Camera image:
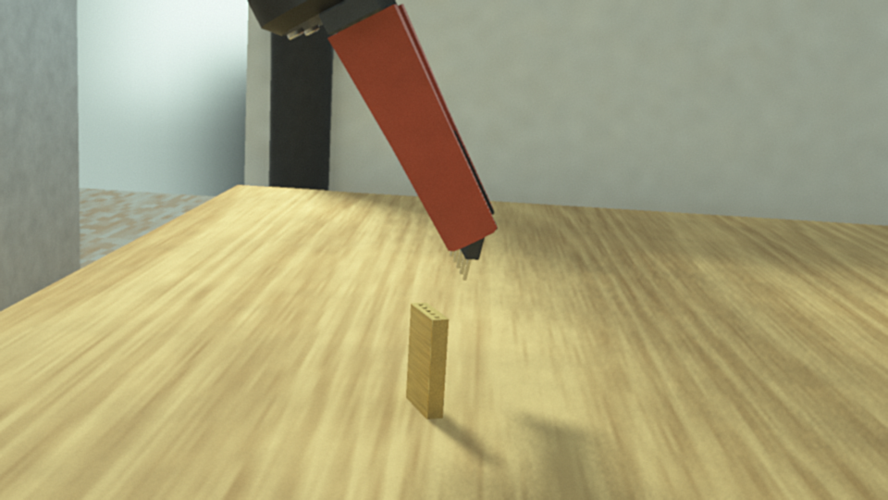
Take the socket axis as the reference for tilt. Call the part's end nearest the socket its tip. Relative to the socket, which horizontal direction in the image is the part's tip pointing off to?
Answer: Left
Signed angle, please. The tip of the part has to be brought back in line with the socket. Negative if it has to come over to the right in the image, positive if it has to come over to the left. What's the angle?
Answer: -8°
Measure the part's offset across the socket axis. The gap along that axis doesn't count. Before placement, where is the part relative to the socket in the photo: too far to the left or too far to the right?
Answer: It's too far to the right.
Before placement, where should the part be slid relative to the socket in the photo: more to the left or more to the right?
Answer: It should be slid more to the left.
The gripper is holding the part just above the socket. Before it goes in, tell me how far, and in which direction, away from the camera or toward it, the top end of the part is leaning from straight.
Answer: 19 degrees, toward the camera
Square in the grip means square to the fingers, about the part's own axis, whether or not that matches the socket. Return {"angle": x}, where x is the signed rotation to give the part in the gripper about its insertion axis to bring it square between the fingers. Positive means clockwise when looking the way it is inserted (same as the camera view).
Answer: {"angle": 20}
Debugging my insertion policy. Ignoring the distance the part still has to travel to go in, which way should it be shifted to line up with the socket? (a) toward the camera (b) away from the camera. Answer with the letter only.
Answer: a
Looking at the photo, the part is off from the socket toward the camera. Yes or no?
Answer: No
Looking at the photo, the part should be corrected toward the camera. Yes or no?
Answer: Yes
